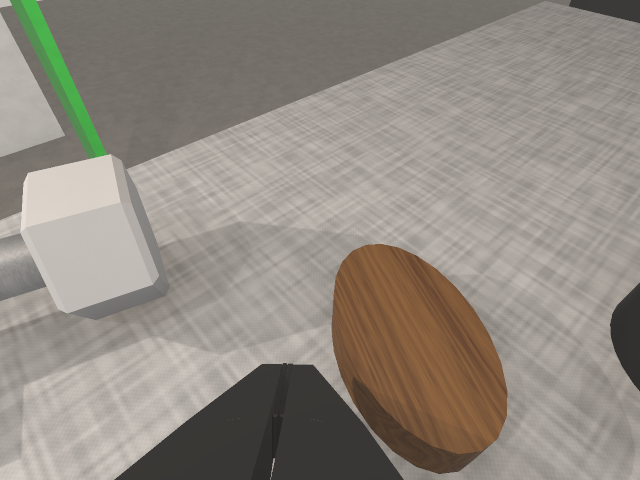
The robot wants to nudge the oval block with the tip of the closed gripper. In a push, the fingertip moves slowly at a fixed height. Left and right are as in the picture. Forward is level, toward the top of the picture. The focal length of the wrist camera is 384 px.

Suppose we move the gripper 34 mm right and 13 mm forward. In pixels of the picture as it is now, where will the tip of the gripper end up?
(378, 346)

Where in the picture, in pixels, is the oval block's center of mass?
(406, 343)

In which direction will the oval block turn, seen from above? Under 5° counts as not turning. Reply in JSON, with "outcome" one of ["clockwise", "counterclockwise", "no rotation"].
{"outcome": "no rotation"}
